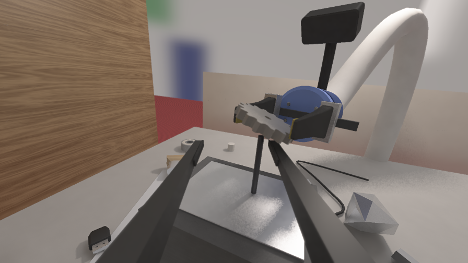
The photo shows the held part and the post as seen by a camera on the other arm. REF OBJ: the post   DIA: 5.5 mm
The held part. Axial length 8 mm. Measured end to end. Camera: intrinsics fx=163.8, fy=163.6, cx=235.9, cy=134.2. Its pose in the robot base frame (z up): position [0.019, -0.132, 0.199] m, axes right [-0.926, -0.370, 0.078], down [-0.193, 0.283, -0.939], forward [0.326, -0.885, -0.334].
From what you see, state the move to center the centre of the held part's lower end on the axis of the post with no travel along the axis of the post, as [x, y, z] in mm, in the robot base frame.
[0.6, -1.1, 0.0]
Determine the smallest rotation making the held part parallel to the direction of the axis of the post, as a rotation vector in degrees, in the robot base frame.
[-3, 21, 0]
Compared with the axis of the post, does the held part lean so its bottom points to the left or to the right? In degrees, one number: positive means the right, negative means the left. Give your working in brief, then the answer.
Bottom at [263, 125]
10 mm back along its center line: [269, 115]
If it were straight, that would be at [264, 114]
The difference has a component of 4.4 px to the right
At about 1.24 px/mm, that's 4.4 / 1.24 = 3.5 mm
Its rear end leans asin(3.5 / 10) = 20° that way, so its bottom points to the left
Answer: -20
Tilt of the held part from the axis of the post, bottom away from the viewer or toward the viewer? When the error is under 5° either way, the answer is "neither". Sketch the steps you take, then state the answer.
If it were straight, the held part would be seen about 75° from end-on
It's seen about 75° from end-on
Its rear end leans 75 - 75 = 0°
Answer: neither
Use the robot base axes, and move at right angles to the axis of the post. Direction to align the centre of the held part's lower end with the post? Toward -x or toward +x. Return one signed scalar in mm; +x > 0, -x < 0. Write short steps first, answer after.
Move to the right ≈ -0.4 mm, along [-0.98, -0.19, 0.00]
Move away from the viewer ≈ 1.2 mm, along [0.19, -0.98, 0.00]
x: -0.4 × -0.98 + 1.2 × 0.19 = 0.6 mm
Answer: 0.6
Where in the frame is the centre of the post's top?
[261, 135]
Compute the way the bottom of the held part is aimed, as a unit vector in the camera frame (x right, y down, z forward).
[-0.42, 0.83, 0.38]
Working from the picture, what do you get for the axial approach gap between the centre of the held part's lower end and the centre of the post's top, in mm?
9.5
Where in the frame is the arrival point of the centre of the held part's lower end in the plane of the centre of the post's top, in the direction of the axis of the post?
[261, 136]
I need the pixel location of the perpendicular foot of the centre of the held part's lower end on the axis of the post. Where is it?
[262, 125]
